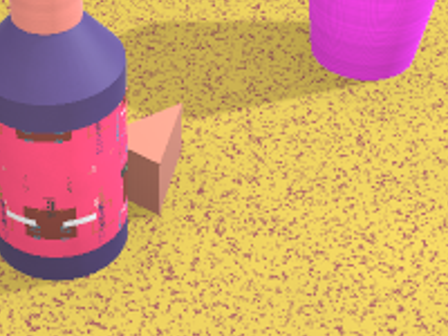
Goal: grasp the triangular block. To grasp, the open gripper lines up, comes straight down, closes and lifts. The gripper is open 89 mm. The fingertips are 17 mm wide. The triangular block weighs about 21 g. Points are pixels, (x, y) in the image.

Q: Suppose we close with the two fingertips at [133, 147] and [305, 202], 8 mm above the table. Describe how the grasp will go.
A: It's held firmly, and lifts cleanly.
